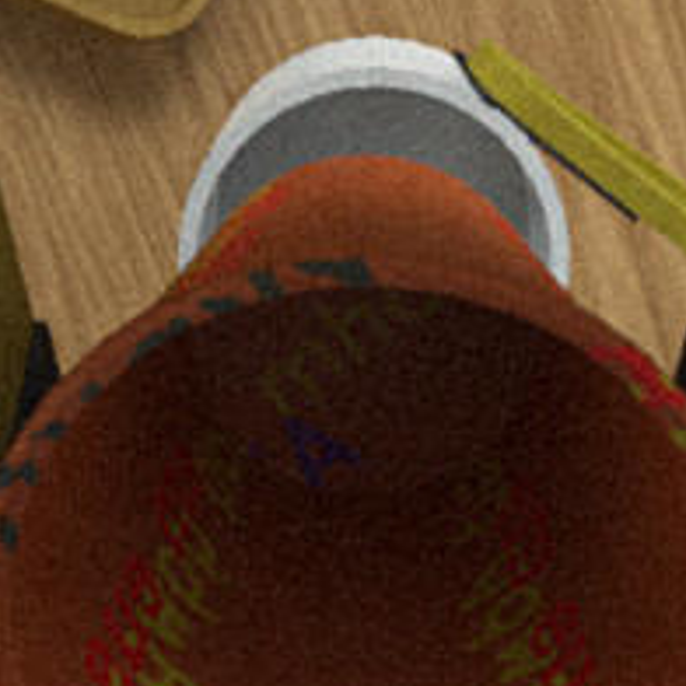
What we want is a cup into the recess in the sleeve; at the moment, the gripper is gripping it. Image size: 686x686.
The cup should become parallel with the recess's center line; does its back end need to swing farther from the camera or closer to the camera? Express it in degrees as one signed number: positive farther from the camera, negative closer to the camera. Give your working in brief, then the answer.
If it were straight, the cup would be seen about 18° from end-on
It's seen about 18° from end-on
Its back end leans 18 - 18 = 0°
=> 0
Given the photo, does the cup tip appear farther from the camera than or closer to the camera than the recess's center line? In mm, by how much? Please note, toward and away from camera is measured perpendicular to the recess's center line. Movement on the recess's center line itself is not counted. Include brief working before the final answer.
Tip at (365, 335), recess at (373, 269)
Gap along the axis ≈ 22.5 mm
Pushed straight in, it lands at (365, 283)
Its miss has a component of 14.1 px farther from the camera
Scale that way ≈ 7.18 px/mm
Offset = 14.1 / 7.18 = 2.0 mm
=> 2.0 mm farther
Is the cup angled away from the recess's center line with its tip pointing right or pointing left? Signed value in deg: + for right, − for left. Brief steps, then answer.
Tip at (365, 335)
50 mm back along its center line: (365, 512)
If it were straight, that would be at (363, 511)
The difference has a component of 2.2 px right
At about 11.24 px/mm, that's 2.2 / 11.24 = 0.2 mm
Its back end leans asin(0.2 / 50) = 0° that way
=> 0
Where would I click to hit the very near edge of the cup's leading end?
(365, 154)
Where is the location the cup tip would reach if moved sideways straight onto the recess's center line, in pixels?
(374, 319)
